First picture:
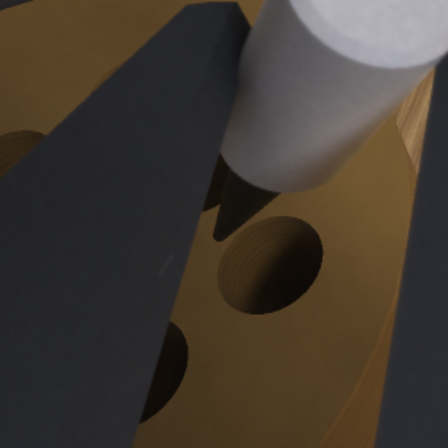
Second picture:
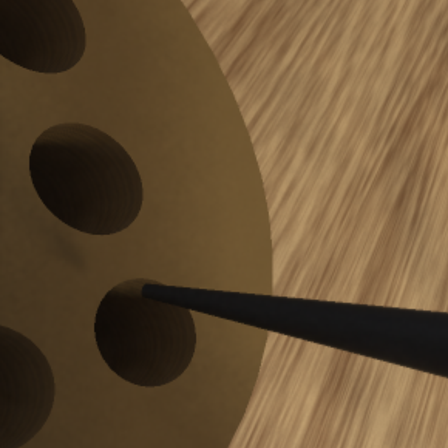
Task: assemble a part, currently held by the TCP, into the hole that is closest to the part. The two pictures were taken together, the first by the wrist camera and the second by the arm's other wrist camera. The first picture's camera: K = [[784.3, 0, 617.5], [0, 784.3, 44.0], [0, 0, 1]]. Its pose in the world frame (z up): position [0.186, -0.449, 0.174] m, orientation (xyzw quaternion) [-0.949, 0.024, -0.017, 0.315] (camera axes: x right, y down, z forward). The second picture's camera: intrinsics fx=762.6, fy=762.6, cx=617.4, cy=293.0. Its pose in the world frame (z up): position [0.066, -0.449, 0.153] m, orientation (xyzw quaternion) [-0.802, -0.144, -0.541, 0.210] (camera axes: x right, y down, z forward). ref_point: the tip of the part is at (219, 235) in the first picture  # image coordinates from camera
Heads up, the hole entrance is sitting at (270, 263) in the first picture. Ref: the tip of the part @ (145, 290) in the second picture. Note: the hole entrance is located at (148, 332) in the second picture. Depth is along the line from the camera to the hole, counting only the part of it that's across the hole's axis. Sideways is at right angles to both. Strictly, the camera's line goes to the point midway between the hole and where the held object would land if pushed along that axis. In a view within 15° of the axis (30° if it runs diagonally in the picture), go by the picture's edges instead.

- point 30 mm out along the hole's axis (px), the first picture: (193, 177)
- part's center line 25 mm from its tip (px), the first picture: (250, 188)
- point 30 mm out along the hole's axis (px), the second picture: (307, 296)
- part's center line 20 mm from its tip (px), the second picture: (287, 315)
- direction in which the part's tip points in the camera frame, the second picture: [-0.98, -0.18, -0.08]
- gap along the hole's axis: 6.0 mm
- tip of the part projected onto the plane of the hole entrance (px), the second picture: (115, 297)
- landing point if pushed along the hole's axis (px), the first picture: (234, 249)

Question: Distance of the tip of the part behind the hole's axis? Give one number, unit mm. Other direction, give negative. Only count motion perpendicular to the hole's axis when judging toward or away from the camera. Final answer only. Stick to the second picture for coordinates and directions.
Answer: -3.4

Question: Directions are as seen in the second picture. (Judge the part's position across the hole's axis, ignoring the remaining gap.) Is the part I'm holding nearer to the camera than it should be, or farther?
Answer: It's nearer than it should be.

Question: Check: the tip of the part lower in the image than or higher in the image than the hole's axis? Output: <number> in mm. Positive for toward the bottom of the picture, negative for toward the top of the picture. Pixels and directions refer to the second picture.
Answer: -6.0

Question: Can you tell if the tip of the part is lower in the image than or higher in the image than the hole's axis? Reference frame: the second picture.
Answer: higher

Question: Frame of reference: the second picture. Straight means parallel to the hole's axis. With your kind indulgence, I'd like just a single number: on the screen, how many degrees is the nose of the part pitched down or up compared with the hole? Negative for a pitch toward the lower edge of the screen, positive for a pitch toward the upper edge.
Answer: +24°

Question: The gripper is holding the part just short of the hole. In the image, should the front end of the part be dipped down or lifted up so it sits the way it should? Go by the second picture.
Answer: down

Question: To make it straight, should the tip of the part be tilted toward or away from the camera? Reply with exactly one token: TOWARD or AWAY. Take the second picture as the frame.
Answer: AWAY

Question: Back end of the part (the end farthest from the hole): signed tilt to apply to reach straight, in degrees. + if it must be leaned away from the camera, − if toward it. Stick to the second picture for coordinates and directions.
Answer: -21°

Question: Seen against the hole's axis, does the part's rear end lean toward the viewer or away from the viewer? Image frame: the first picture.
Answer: toward

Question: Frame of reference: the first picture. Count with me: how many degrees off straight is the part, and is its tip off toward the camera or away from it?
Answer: 28 degrees, away from the camera.

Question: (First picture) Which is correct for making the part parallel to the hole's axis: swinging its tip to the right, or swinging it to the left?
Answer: right

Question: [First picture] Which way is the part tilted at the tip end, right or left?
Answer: Left

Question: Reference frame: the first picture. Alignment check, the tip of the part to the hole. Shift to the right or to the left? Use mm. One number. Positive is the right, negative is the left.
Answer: 2.5

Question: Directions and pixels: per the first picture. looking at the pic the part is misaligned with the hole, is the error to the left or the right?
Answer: to the left

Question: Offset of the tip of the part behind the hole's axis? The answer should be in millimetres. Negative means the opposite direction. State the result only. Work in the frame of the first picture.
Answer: 6.4
